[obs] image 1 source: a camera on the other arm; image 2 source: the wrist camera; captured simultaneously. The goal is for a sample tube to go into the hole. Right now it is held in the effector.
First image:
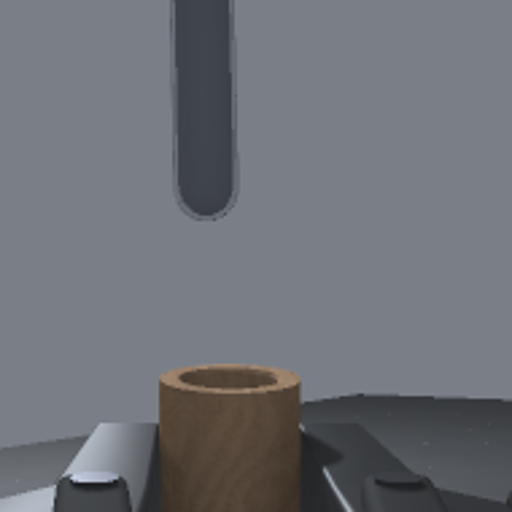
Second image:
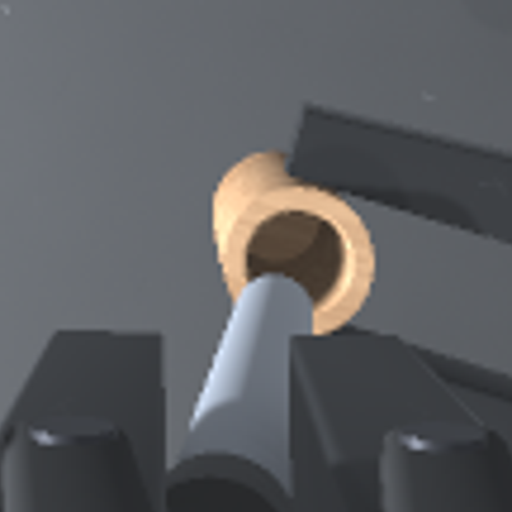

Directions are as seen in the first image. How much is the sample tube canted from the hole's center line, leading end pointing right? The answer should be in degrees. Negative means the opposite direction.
1.4
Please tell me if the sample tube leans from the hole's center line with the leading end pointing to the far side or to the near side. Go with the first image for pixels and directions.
near side
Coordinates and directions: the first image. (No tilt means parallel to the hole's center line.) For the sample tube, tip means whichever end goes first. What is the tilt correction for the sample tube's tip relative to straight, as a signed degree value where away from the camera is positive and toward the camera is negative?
+5.9°
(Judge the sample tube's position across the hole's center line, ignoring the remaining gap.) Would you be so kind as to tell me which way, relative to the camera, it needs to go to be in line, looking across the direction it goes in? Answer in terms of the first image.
Toward the camera
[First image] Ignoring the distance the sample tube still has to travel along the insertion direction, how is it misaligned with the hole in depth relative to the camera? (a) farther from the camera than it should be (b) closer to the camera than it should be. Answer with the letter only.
a
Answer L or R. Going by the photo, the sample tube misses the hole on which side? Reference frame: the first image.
L
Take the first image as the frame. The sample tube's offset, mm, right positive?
-3 mm
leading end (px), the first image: (206, 221)
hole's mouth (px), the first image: (230, 377)
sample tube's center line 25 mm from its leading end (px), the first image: (202, 34)
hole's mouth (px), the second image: (298, 262)
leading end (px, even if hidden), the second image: (276, 307)
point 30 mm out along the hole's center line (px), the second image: (319, 306)
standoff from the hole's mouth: 20 mm
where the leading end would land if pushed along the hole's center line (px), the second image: (265, 278)
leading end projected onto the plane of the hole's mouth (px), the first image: (206, 372)
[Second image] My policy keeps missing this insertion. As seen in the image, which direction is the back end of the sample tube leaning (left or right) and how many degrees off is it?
Left, 6.0 degrees
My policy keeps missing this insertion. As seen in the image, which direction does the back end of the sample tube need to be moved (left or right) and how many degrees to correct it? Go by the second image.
Right, 6.0 degrees
